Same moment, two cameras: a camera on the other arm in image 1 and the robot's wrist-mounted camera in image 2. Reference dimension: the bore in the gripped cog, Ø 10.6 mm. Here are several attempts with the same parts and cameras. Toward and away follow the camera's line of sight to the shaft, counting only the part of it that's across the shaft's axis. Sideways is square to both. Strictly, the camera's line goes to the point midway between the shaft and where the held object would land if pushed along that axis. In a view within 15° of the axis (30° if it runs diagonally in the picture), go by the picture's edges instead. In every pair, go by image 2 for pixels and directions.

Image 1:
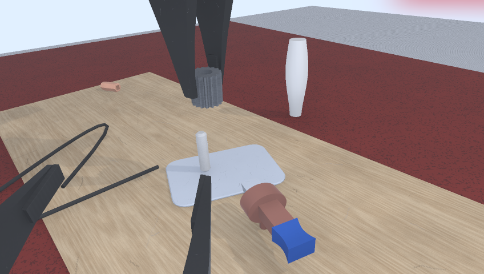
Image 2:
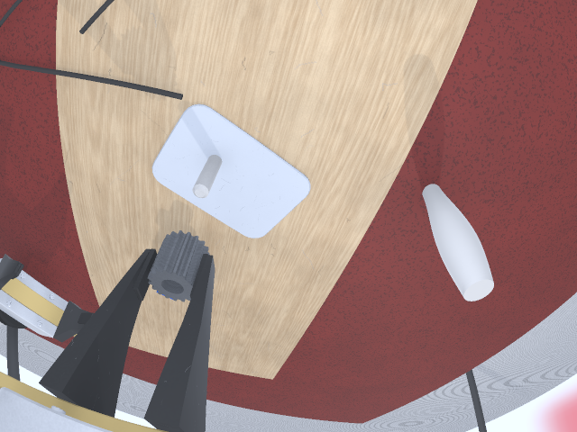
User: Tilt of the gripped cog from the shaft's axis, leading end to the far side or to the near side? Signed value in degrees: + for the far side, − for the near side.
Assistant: -3
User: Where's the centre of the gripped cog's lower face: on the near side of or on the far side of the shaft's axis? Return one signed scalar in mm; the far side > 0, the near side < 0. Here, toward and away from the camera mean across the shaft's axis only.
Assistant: +11

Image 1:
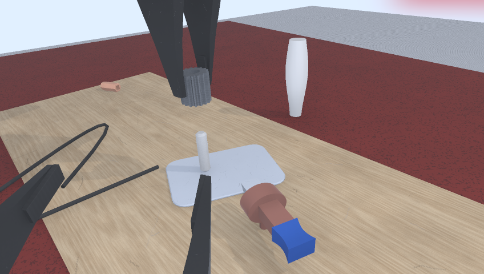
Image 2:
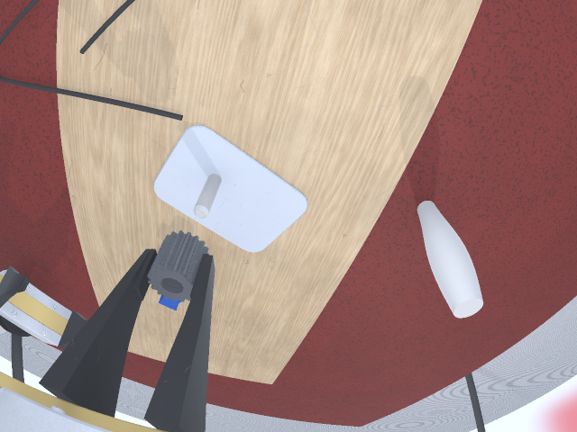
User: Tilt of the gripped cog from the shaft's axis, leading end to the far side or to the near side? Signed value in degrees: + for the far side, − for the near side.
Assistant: 0
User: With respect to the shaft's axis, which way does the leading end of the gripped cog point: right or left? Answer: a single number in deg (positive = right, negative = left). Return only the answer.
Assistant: 0
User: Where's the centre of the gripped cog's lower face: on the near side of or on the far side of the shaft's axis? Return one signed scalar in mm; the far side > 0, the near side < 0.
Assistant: 0

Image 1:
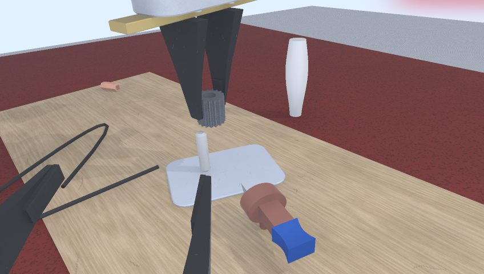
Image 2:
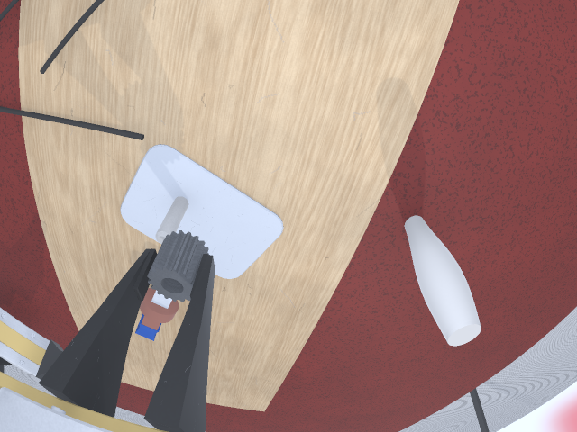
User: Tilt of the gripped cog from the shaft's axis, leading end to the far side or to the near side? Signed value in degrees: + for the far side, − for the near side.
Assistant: -4

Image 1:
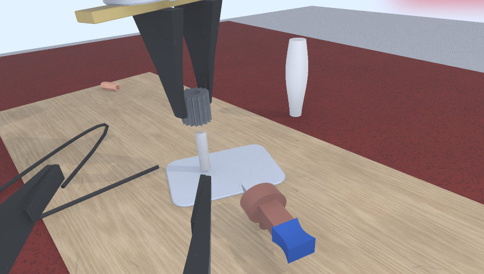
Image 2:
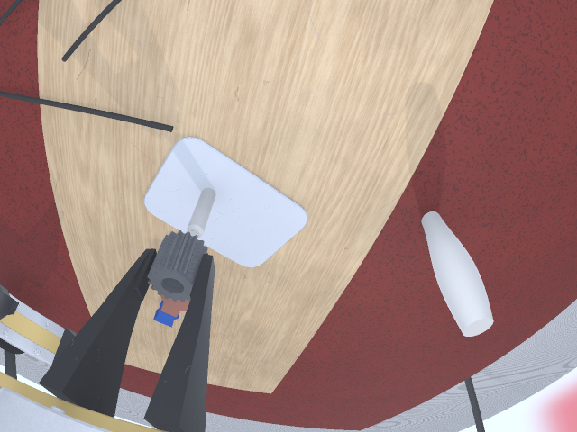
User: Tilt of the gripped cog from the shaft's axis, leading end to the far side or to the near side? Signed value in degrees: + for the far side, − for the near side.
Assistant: 0
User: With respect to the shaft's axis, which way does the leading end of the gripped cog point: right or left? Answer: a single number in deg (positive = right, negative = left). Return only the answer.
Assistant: 0

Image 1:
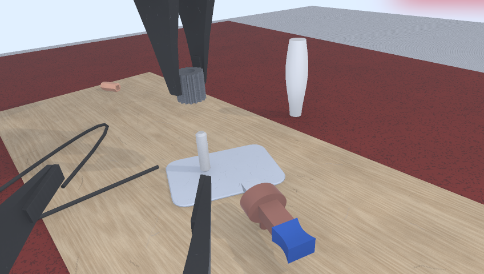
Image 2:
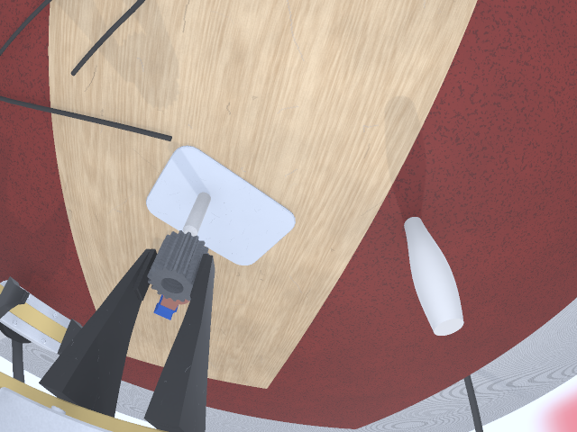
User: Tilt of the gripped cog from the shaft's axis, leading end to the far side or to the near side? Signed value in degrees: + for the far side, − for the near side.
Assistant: 0
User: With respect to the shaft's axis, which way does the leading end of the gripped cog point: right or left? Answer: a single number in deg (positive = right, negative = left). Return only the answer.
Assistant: 0
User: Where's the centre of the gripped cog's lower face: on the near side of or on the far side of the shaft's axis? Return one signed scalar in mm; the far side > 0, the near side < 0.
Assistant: -14
